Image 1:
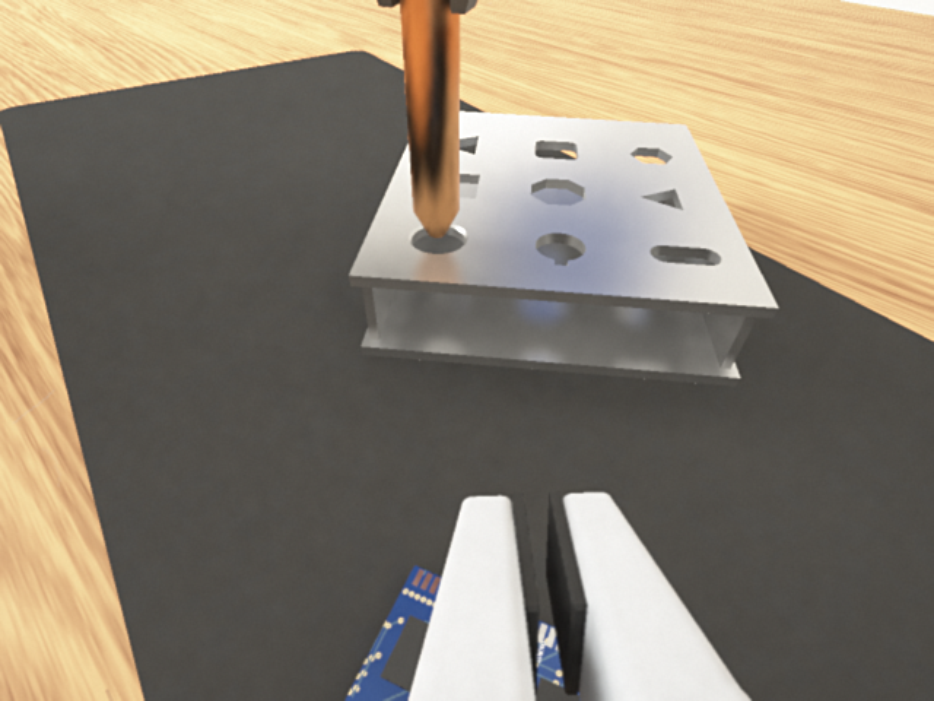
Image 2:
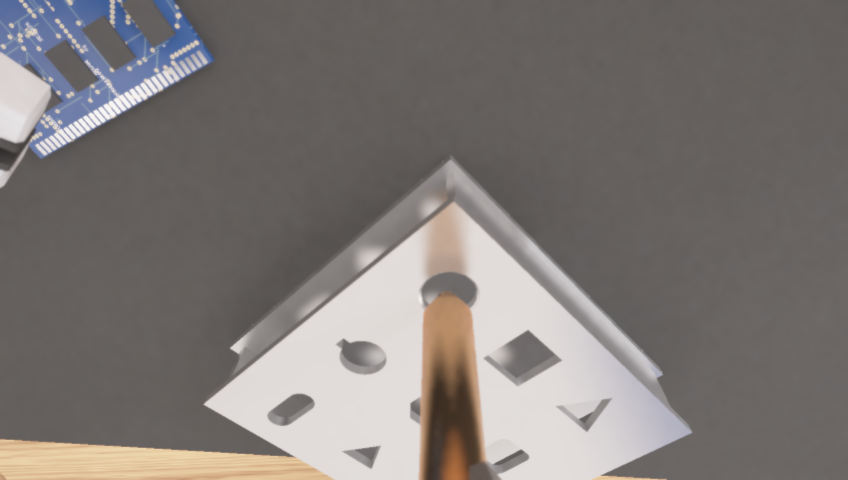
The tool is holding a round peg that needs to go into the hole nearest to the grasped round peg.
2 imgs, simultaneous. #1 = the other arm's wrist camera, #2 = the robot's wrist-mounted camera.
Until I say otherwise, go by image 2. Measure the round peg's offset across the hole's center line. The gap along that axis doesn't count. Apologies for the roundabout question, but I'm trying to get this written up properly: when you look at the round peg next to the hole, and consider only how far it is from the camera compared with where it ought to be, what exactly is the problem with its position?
It's too close to the camera

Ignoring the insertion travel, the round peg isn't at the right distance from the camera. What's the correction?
Move it farther from the camera.

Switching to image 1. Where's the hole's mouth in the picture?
(438,237)

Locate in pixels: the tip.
(436,233)

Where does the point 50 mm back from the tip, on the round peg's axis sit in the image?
(431,45)

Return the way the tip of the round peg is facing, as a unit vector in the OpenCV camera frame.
[-0.02, 0.72, 0.70]

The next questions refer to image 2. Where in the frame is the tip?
(446,298)

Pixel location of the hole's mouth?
(449,296)

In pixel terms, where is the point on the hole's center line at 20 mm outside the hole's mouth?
(451,345)

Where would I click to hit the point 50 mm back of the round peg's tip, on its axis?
(452,455)

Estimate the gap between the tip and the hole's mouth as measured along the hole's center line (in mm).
2.4 mm

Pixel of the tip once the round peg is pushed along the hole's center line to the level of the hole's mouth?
(446,293)

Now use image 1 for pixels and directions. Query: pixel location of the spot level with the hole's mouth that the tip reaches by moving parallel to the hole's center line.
(437,239)
